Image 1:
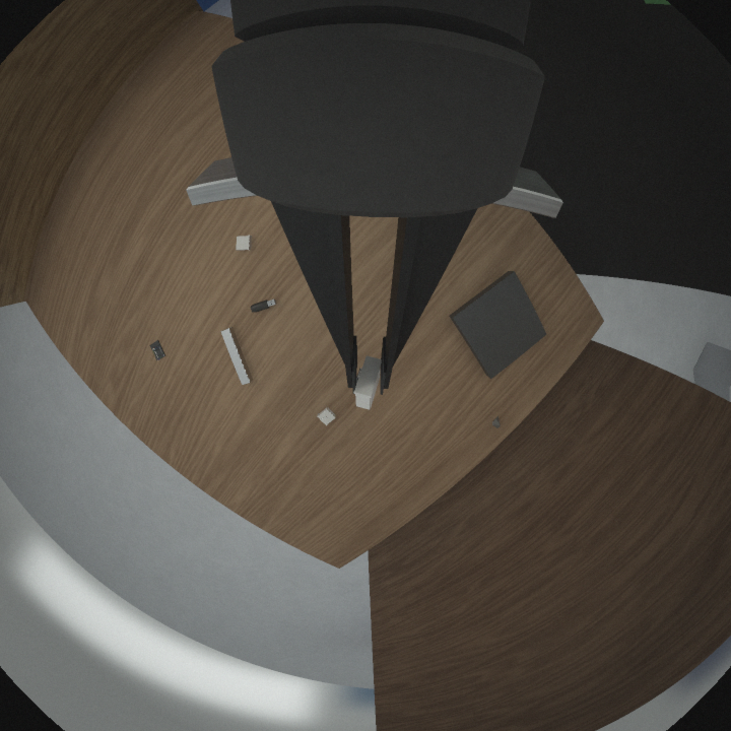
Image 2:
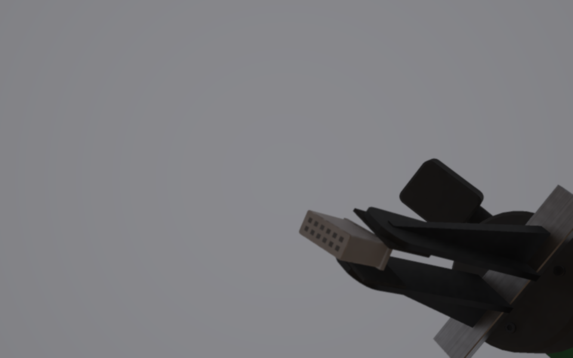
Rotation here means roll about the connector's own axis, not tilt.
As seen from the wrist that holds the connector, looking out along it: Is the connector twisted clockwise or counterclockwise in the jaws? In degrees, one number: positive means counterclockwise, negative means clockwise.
-14
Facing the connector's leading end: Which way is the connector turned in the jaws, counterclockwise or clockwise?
Counterclockwise
